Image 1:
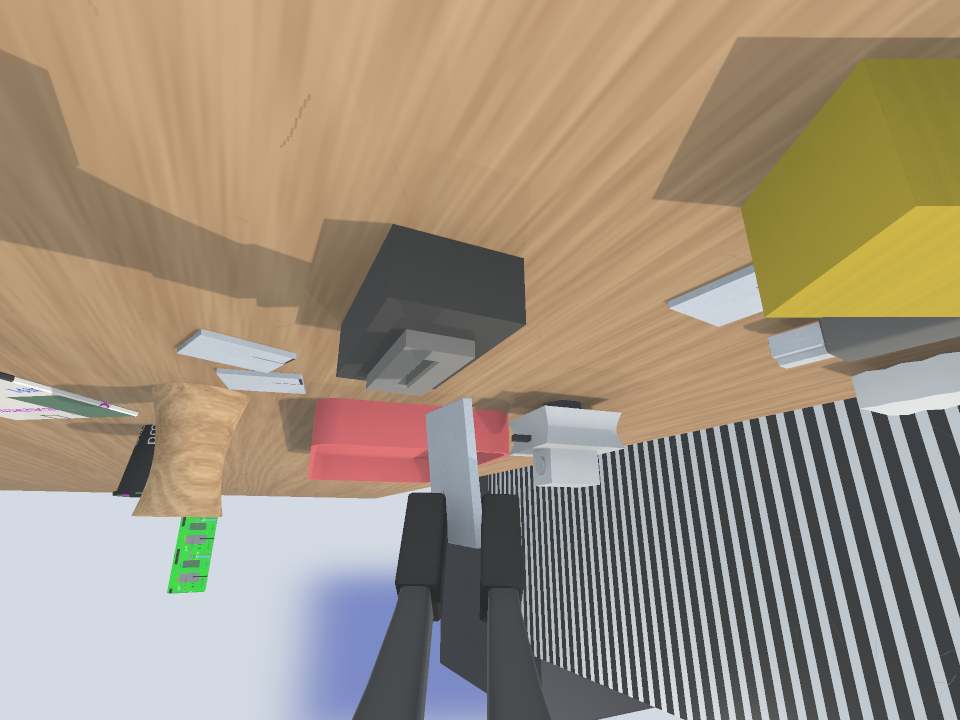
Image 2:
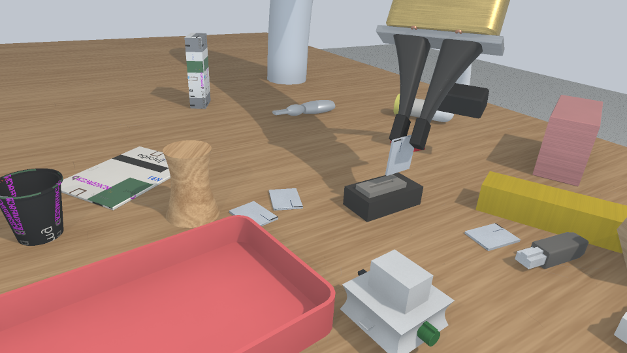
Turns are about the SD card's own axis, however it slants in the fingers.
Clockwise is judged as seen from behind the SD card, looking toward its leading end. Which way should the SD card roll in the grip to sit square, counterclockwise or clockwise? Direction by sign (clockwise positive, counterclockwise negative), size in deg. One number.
-27

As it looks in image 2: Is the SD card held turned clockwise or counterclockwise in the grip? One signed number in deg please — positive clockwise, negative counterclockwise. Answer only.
27

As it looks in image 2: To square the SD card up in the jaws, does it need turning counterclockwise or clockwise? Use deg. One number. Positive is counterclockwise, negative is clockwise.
27
